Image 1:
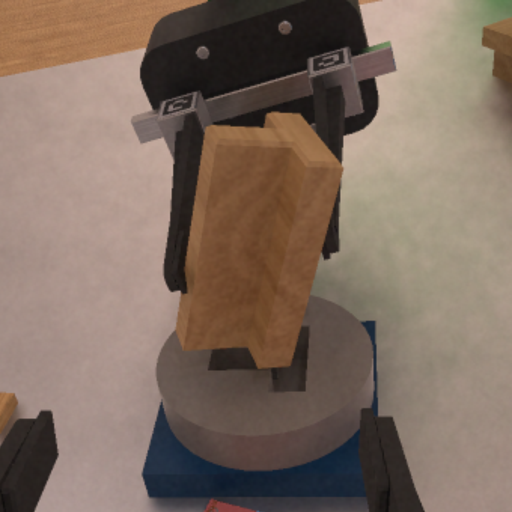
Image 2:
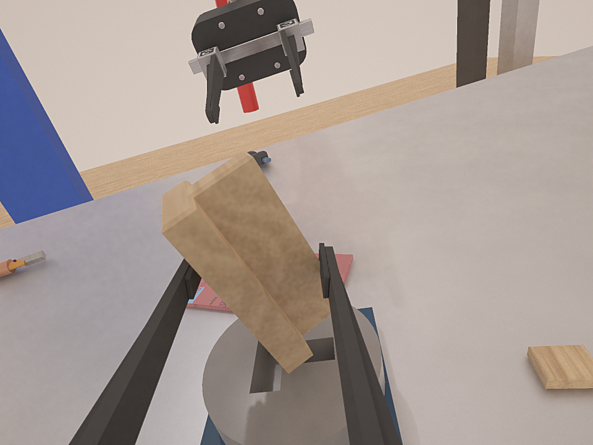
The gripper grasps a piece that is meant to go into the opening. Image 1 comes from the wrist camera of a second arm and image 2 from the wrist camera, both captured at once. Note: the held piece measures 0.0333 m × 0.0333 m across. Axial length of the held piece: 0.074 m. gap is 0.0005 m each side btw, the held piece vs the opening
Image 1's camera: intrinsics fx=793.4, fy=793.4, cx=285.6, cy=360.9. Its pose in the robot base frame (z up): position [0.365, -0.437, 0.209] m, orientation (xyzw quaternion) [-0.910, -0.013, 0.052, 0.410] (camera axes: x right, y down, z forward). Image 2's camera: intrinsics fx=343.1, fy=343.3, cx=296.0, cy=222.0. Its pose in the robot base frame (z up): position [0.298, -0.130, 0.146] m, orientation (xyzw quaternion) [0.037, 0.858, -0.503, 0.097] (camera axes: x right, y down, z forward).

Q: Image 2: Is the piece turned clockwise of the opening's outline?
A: No.
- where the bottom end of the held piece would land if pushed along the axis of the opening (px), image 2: (314, 341)
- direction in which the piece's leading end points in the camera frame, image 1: [-0.20, 0.76, 0.61]
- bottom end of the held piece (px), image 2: (309, 321)
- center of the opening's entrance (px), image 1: (258, 358)
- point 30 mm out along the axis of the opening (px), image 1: (248, 288)

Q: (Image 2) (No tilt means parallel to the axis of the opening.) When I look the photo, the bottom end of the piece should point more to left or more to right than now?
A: left

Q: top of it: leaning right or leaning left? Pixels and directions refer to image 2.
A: left
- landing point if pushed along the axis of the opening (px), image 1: (231, 367)
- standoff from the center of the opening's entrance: 12.2 mm
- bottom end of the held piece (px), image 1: (227, 340)

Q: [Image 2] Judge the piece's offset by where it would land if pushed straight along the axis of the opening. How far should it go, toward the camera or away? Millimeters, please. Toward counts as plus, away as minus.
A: +2.2 mm
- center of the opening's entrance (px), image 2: (294, 352)
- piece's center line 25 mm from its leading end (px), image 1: (239, 278)
